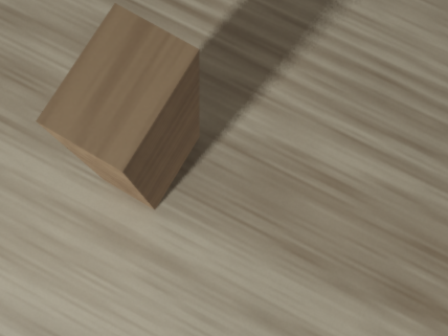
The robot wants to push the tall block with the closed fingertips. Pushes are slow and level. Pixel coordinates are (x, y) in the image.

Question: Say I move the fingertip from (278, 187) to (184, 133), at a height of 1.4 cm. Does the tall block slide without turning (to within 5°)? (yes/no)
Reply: no
